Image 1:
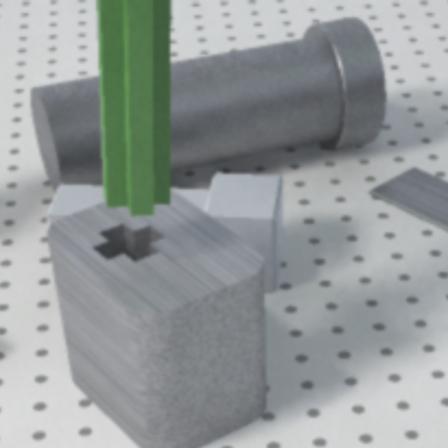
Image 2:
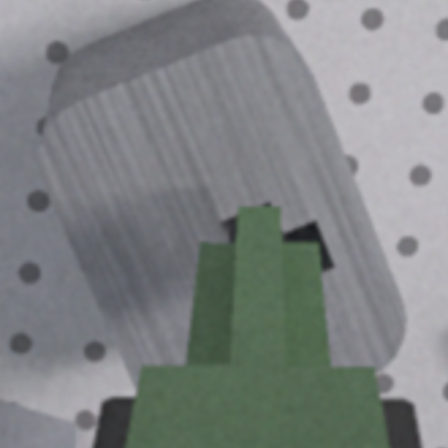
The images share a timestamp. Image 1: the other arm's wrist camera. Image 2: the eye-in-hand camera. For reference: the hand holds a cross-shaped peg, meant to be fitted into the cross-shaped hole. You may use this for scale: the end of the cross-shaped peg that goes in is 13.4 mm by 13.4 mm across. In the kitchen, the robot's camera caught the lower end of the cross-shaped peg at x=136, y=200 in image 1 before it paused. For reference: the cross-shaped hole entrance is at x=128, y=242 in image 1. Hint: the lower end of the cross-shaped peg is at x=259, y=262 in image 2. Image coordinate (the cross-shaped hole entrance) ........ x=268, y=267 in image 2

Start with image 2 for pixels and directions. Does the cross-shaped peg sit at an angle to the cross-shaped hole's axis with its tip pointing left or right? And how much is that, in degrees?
5.5° right
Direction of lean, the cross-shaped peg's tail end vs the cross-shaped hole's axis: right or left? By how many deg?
5.5° left
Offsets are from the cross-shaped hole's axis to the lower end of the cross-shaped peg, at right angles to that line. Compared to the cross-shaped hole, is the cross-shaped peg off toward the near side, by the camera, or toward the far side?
Toward the near side, 4.9 mm.
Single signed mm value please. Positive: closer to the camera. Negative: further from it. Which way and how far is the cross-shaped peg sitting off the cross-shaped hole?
4.9
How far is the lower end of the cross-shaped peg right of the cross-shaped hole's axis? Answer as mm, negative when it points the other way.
-0.8
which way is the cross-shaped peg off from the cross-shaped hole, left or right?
left
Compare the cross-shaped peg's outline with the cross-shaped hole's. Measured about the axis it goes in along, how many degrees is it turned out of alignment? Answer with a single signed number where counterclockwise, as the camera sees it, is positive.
-22.0 degrees
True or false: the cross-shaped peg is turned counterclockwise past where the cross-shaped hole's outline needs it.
False
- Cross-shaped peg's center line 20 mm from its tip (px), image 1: x=135, y=106
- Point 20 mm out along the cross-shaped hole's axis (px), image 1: x=118, y=157
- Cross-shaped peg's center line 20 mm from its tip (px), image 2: x=258, y=327
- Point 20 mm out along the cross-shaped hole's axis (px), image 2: x=285, y=322
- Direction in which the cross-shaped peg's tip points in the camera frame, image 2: [0.00, -0.26, 0.96]
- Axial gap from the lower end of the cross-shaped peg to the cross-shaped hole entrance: 12.2 mm
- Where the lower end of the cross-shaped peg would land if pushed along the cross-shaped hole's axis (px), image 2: x=250, y=232
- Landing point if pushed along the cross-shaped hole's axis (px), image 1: x=142, y=251
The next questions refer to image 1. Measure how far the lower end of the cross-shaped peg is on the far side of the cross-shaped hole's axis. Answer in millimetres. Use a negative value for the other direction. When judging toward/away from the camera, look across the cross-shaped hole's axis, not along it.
-4.1
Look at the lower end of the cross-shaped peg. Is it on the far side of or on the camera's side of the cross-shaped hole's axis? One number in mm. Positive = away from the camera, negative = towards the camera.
-4.1
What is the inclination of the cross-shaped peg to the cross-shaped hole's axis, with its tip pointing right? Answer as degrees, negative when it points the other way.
-4.9
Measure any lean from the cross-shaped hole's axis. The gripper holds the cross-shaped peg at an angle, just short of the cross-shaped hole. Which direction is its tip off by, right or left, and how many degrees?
Left, 4.9 degrees
